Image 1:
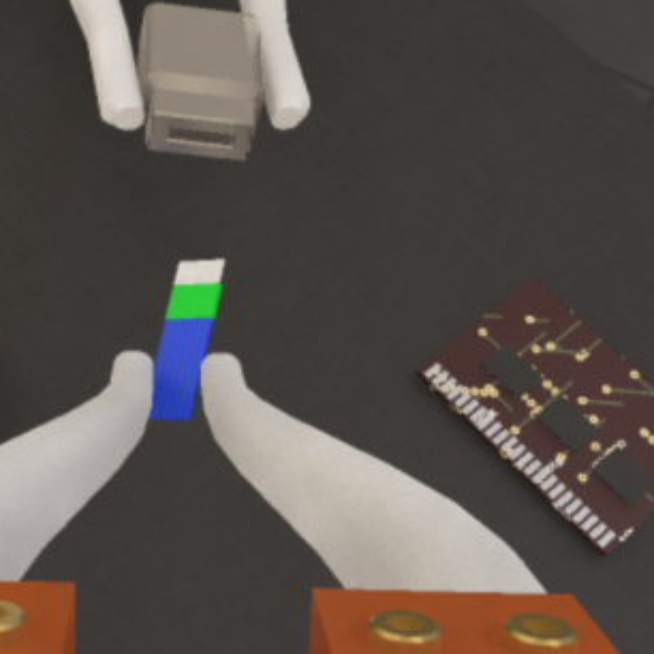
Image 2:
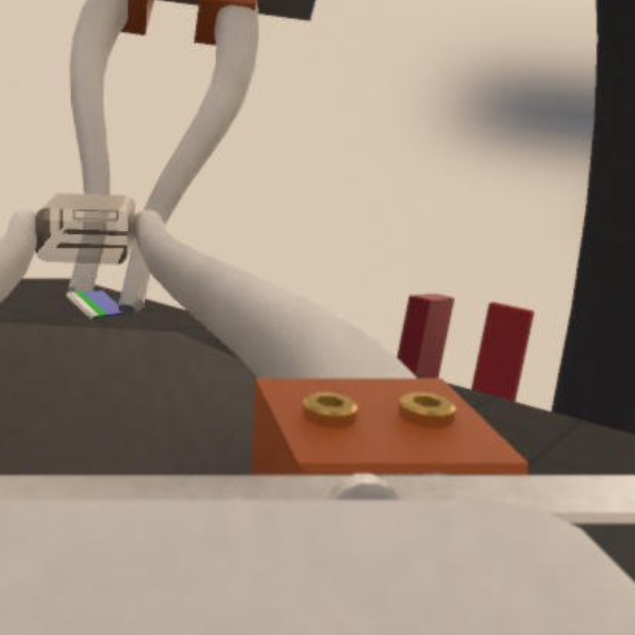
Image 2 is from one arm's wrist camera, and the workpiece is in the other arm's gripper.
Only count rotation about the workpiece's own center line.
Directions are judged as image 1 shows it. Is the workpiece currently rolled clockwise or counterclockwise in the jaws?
Counterclockwise

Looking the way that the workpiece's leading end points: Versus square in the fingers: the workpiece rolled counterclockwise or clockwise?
Counterclockwise

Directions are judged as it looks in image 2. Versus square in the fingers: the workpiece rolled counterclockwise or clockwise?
Clockwise
